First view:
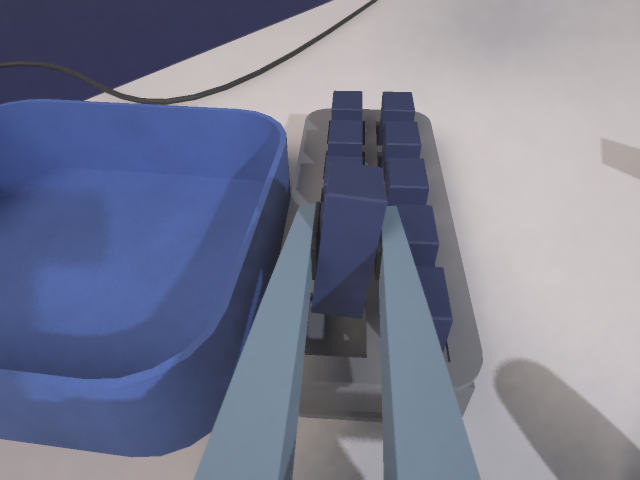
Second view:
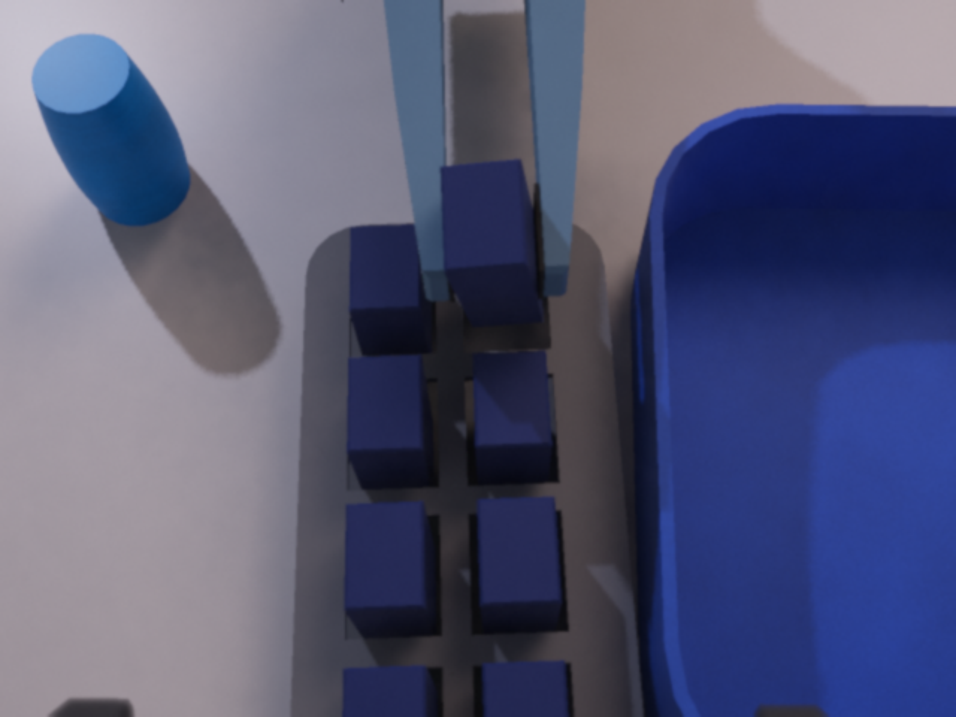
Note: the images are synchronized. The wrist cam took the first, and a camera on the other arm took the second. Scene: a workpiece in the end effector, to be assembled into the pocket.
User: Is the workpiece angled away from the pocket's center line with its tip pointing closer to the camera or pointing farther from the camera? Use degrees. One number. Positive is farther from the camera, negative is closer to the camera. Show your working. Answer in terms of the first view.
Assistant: If it were straight, the workpiece would be seen about 40° from end-on
It's seen about 50° from end-on
Its tail end leans 50 - 40 = 10° farther from the camera, so its tip points closer to the camera
So: -10

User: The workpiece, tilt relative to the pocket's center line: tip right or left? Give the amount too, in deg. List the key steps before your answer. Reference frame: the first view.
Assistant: Tip at [337, 294]
30 mm back along its center line: [352, 207]
If it were straight, that would be at [338, 218]
The difference has a component of 13.5 px right
At about 3.86 px/mm, that's 13.5 / 3.86 = 3.5 mm
Its tail end leans asin(3.5 / 30) = 7° that way, so its tip points left
So: 7° left

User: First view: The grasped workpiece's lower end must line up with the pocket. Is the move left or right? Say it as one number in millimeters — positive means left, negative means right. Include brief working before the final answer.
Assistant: Tip at [337, 294], pocket at [336, 323]
Gap along the axis ≈ 12.4 mm
Pushed straight in, it lands at [336, 319]
Its miss has a component of 0.2 px left
Scale that way ≈ 3.15 px/mm
Offset = 0.2 / 3.15 = 0.1 mm
So: -0.1

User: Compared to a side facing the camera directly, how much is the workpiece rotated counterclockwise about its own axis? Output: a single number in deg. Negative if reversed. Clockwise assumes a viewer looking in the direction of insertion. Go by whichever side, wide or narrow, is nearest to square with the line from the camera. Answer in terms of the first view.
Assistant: 5

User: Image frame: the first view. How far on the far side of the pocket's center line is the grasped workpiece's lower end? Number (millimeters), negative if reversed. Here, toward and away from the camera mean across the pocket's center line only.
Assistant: 1.4

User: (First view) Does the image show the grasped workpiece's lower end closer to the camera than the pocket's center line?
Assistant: No

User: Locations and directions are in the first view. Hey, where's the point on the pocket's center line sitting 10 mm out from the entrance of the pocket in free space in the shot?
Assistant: [337, 303]

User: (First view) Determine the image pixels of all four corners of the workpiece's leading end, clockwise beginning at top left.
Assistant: [316, 272], [358, 277], [359, 318], [312, 312]

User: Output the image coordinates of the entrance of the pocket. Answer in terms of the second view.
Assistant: [505, 300]

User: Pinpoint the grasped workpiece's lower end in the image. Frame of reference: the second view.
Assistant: [506, 279]

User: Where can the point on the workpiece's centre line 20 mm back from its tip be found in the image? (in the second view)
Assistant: [494, 248]

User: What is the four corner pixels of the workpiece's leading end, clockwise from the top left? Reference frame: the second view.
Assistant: [471, 239], [535, 233], [540, 320], [475, 325]

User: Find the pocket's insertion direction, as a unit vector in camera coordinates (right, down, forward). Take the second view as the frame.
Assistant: [0.02, 0.40, 0.92]

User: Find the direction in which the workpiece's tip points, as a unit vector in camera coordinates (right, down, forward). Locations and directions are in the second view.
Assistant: [0.13, 0.23, 0.96]

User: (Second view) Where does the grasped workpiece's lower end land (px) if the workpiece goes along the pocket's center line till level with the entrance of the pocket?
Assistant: [506, 306]
